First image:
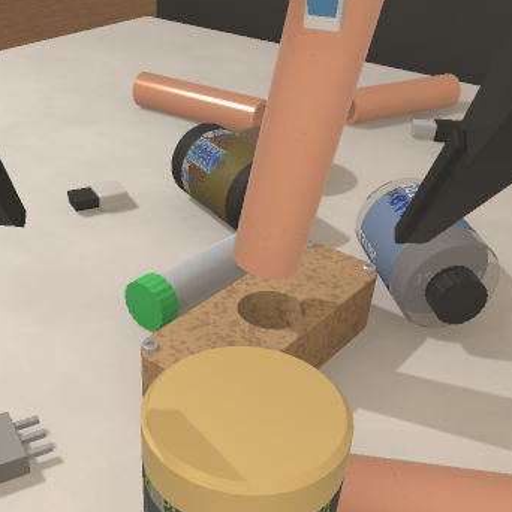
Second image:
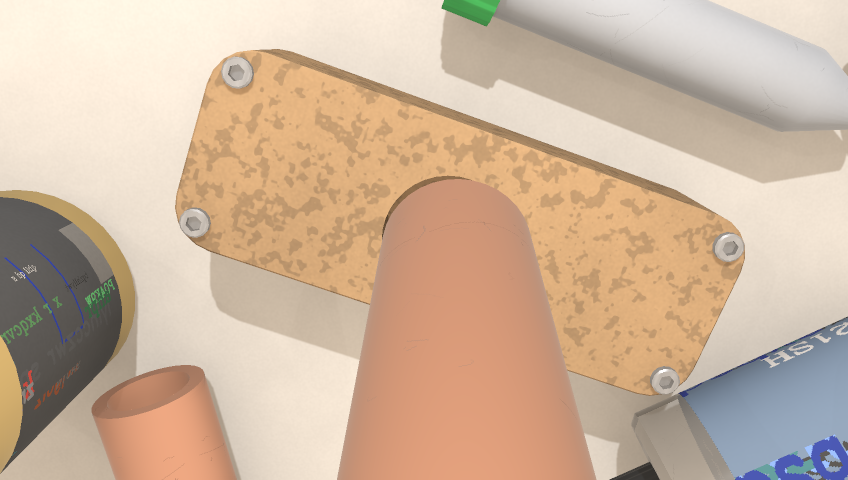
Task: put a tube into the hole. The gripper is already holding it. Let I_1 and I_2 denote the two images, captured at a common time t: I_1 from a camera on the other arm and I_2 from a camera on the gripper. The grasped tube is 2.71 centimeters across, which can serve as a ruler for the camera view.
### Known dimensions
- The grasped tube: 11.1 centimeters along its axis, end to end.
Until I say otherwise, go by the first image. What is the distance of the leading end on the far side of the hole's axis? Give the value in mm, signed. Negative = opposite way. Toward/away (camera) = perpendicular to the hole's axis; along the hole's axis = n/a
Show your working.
The first image: leading end at (266, 258), hole at (271, 309)
The second image: leading end at (456, 249), hole at (447, 240)
Let g be the gap along the axis, d the offset away from the first image's camera, and s the offset to the right in the first image
s ≈ -3.9 mm
In the first image it looks 19.6 mm out along the axis: 0.83 g + 0.56 d = 19.6
In the second image it looks 1.4 mm across the axis (right is positive): 0.99 d + 0.11 s = 1.4
Solving: g = 22.4 mm, d = 1.8 mm
Final answer: 1.8

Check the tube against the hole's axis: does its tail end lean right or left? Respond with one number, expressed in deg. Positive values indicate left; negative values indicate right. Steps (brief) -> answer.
Leading end at (266, 258)
50 mm back along its center line: (298, 139)
If it were straight, that would be at (278, 132)
The difference has a component of 21.0 px right
At about 2.92 px/mm, that's 21.0 / 2.92 = 7.2 mm
Its tail end leans asin(7.2 / 50) = 8° that way, so its leading end points left
Final answer: -8

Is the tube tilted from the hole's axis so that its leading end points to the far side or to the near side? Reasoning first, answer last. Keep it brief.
Leading end at (266, 258)
50 mm back along its center line: (298, 139)
If it were straight, that would be at (278, 132)
The difference has a component of 3.1 px to the near side
At about 1.03 px/mm, that's 3.1 / 1.03 = 3.0 mm
Its tail end leans asin(3.0 / 50) = 3° that way, so its leading end points to the far side
Final answer: Far side
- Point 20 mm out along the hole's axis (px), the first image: (275, 267)
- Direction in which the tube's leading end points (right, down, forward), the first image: [-0.17, 0.74, 0.66]
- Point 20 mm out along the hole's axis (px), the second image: (450, 268)
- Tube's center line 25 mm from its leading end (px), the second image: (459, 318)
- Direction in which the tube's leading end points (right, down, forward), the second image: [0.02, -0.40, 0.92]
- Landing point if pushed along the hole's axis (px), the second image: (452, 221)
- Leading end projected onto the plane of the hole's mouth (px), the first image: (261, 305)

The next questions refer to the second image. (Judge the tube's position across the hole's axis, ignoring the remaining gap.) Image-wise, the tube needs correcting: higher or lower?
Lower

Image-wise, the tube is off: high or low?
High
